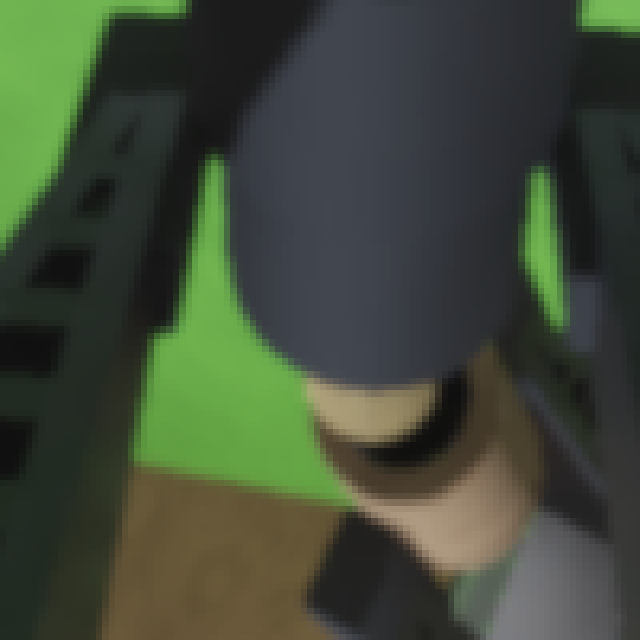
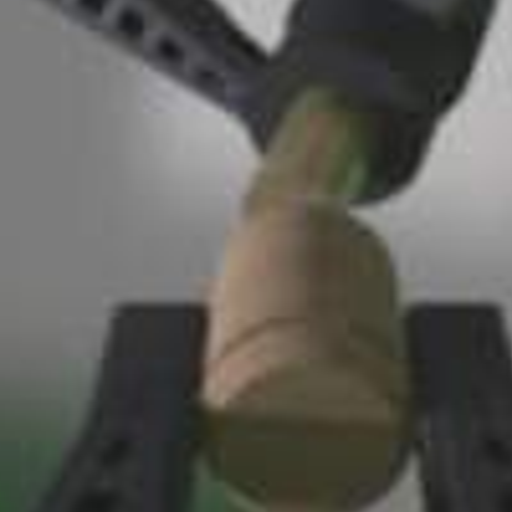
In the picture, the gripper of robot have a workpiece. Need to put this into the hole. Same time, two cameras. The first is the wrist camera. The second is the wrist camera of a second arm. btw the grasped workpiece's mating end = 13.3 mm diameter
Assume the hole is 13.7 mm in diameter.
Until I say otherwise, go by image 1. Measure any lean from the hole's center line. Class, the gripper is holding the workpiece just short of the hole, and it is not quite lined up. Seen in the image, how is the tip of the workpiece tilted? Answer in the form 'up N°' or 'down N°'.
down 11°
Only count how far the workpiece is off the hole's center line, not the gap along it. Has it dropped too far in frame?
Yes
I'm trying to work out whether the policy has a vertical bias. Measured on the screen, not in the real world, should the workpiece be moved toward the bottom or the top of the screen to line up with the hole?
Top
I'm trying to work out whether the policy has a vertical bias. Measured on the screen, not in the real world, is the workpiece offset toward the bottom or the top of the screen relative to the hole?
Bottom
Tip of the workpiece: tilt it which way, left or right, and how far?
14° to the right
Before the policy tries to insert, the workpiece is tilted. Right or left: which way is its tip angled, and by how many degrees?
Left, 14 degrees
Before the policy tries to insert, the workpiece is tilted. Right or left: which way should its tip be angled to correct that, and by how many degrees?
Right, 14 degrees
